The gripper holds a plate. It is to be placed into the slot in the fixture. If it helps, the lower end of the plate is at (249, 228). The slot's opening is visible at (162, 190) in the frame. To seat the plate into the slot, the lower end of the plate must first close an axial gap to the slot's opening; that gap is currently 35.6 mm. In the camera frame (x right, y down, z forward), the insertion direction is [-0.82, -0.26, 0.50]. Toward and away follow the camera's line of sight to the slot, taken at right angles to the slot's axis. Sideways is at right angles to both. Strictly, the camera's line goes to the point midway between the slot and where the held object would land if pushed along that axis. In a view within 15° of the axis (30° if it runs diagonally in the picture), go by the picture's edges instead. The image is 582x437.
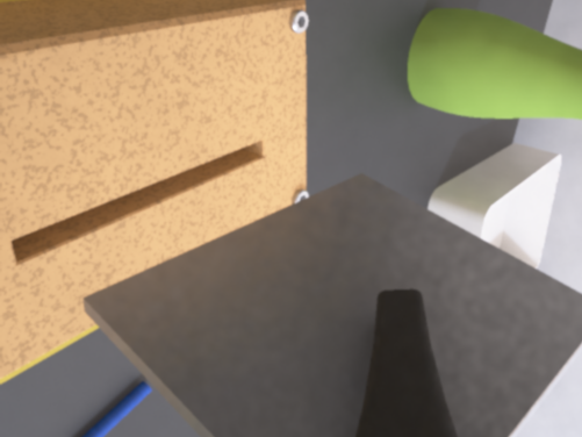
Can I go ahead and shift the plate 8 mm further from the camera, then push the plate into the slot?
Not yet. Tilt the plate's tail end 9 degrees toward the top of the picture, pivoting on its leading end. Then make that move, and push it straight in.
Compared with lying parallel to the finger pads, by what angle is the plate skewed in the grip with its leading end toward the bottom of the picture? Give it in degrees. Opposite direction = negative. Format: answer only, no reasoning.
-13
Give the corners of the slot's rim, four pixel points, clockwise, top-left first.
(12, 241), (263, 140), (264, 156), (17, 263)
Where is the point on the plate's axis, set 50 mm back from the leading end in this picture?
(458, 376)
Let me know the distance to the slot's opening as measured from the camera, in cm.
15.0 cm
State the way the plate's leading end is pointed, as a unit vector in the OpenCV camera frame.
[-0.75, -0.39, 0.53]
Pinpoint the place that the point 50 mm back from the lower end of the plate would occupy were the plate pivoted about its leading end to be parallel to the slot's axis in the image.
(479, 330)
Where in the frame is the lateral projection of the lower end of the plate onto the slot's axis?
(271, 239)
